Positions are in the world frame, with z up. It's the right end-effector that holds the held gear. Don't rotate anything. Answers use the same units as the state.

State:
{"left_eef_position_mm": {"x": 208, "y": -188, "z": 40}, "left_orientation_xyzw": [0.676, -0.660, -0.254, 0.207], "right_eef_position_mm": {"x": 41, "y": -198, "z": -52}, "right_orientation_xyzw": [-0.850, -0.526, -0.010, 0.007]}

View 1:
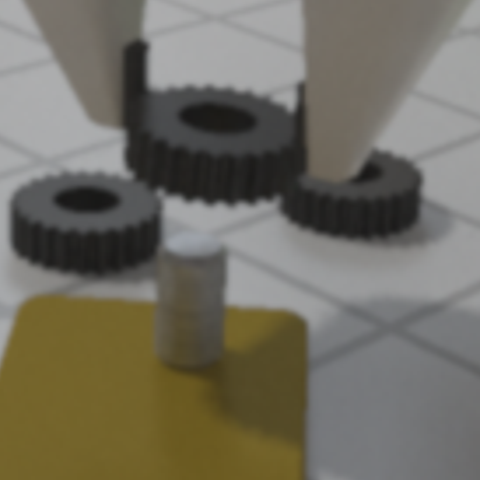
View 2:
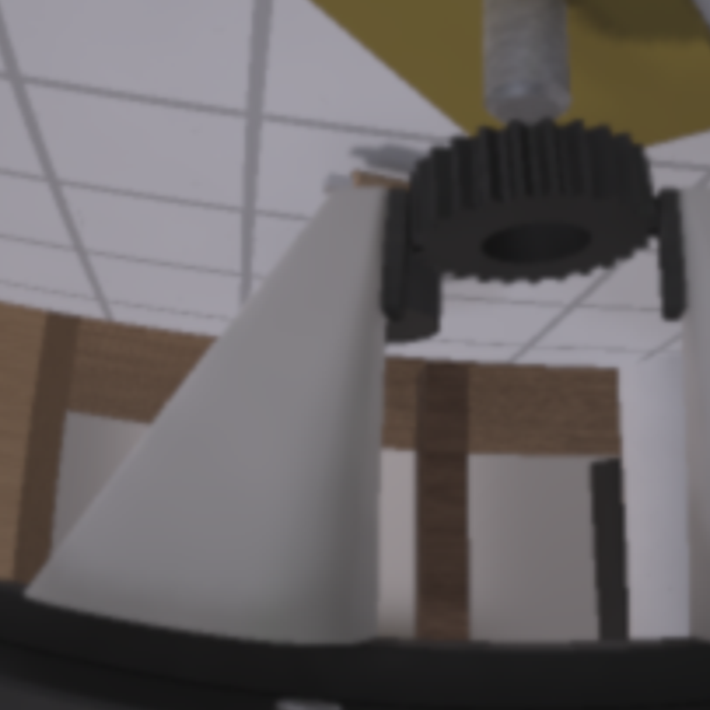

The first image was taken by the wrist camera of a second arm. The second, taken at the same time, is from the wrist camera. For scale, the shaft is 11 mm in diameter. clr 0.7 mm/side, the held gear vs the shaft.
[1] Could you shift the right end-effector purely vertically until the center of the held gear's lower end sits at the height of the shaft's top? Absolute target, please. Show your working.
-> Now at {"x": 41, "y": -198, "z": -52}
Move by {"x": 0, "y": 0, "z": -11}
x: 41 + 0 = 41
y: -198 + 0 = -198
z: -52 - 11 = -63
=> {"x": 41, "y": -198, "z": -63}
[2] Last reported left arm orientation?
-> [0.676, -0.660, -0.254, 0.207]
